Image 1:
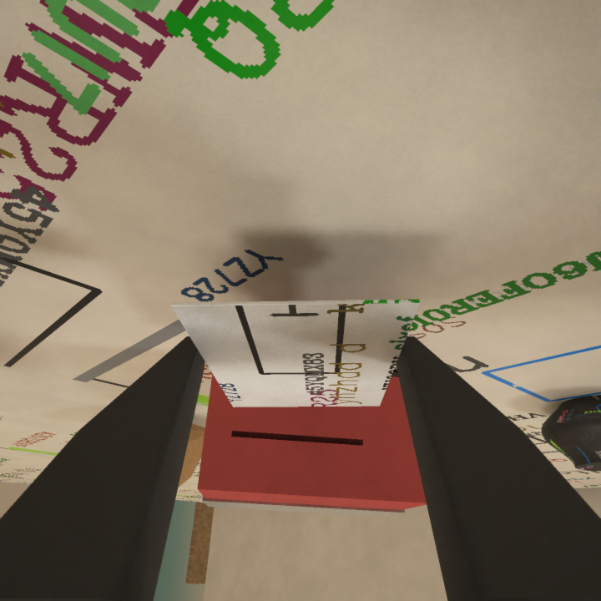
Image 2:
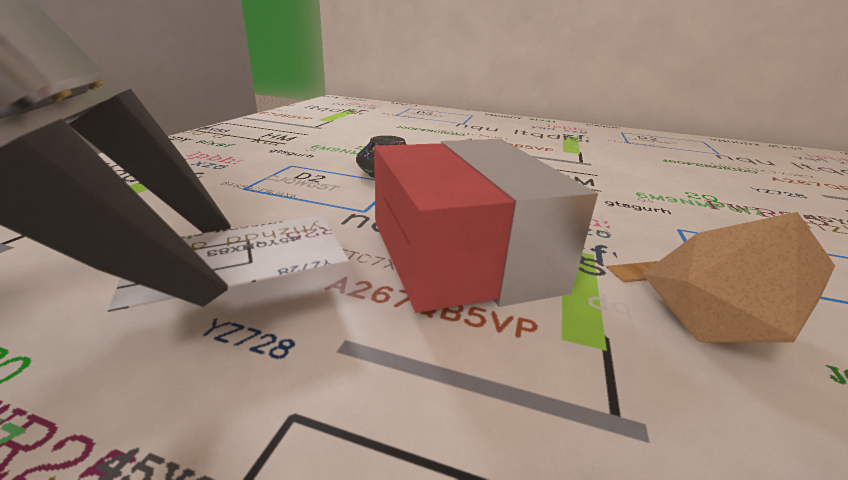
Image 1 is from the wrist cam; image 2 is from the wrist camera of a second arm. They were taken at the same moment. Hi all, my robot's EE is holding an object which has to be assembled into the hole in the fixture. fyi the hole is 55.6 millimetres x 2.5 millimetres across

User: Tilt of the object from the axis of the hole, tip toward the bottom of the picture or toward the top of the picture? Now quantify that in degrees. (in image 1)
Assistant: down, 1 degree
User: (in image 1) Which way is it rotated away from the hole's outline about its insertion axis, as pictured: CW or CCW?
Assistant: CCW
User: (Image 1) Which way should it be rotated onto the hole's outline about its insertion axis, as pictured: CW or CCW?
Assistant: CW
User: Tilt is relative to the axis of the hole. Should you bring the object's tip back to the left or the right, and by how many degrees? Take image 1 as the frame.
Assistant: The left, 8°
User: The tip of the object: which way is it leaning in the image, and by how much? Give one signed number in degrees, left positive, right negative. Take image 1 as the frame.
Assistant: -8°
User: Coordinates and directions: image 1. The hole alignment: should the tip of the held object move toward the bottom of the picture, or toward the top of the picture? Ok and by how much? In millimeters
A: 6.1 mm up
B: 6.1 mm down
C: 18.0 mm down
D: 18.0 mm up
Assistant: B
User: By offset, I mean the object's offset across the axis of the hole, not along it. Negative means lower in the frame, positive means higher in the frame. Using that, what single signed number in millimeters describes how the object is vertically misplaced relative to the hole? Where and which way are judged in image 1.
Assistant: +6.1 mm
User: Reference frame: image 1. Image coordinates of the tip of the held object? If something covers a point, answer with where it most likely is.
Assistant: (306, 405)
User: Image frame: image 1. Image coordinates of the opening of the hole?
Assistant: (297, 438)
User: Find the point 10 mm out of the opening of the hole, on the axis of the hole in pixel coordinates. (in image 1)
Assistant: (300, 433)
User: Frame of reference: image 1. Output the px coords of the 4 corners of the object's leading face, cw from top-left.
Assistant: (237, 404), (375, 403), (375, 406), (237, 407)
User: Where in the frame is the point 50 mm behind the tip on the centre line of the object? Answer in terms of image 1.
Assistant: (300, 359)
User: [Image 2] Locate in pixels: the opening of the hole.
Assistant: (395, 218)
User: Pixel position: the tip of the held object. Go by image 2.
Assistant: (334, 235)
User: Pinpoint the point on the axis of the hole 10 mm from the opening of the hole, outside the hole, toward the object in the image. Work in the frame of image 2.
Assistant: (376, 220)
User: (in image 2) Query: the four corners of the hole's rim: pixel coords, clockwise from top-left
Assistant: (384, 195), (410, 243), (410, 247), (384, 199)
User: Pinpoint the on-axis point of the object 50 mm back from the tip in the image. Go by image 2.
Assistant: (221, 255)
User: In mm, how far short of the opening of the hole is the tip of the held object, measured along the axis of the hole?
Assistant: 31.2 mm
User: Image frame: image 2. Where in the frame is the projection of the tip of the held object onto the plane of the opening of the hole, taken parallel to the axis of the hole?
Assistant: (395, 229)
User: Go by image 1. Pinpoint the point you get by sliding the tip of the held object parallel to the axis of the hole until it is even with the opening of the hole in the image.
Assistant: (298, 423)
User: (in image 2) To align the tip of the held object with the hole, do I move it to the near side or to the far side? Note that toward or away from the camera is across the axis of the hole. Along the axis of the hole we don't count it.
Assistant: near side
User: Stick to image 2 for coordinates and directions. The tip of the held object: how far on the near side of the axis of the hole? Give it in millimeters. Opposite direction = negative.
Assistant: -2.6
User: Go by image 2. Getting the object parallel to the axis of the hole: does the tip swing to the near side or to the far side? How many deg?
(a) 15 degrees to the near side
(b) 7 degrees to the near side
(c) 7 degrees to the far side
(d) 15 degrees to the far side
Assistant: b
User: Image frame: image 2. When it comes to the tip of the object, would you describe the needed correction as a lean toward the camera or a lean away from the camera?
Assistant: Toward
